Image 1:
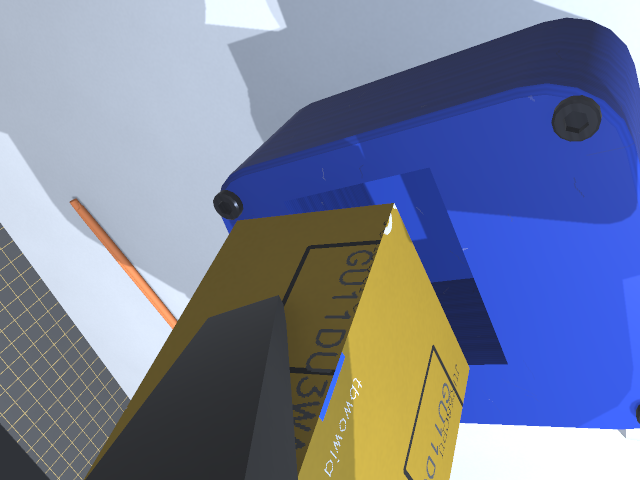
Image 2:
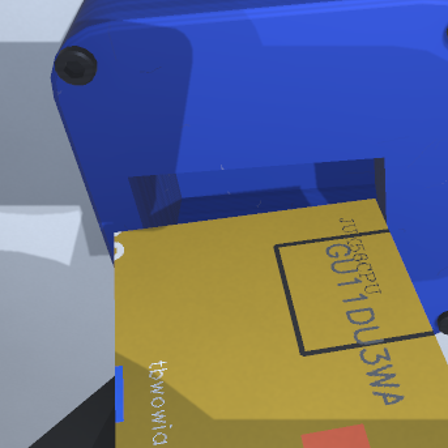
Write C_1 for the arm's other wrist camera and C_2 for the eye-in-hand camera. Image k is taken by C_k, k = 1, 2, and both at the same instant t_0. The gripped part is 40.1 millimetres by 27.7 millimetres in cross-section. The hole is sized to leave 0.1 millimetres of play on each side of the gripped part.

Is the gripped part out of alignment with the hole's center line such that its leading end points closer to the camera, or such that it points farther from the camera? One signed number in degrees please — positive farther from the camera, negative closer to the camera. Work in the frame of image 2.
1
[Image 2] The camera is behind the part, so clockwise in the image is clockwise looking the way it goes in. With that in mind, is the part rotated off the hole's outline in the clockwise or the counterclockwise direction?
It's rotated off in the clockwise direction.
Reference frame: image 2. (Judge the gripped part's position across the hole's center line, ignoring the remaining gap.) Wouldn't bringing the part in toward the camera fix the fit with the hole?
Yes
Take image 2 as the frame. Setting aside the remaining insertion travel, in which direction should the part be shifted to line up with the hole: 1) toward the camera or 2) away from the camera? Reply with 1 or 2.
1
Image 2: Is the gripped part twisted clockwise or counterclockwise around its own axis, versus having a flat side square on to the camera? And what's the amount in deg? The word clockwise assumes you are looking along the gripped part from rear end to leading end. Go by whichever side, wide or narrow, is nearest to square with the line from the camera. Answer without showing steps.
clockwise, 6 deg
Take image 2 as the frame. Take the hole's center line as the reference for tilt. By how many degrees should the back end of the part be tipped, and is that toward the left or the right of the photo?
11°, toward the left.
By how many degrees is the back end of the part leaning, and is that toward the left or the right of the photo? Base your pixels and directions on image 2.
11°, toward the right.
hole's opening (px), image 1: [396, 283]
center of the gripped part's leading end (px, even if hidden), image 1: [360, 292]
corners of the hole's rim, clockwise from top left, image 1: [283, 201], [429, 167], [508, 364], [371, 366]
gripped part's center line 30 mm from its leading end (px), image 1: [301, 459]
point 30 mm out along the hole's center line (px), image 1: [330, 417]
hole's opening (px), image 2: [265, 232]
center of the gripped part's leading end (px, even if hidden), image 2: [250, 272]
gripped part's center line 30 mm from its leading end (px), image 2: [283, 434]
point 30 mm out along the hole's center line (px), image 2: [258, 385]
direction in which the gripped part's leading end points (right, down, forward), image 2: [-0.19, -0.60, 0.78]
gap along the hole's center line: 5.5 mm
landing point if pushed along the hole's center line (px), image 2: [251, 249]
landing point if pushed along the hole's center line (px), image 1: [371, 273]
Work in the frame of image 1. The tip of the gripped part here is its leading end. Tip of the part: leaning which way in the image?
Left
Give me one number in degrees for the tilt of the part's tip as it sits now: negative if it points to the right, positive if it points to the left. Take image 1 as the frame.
+7°
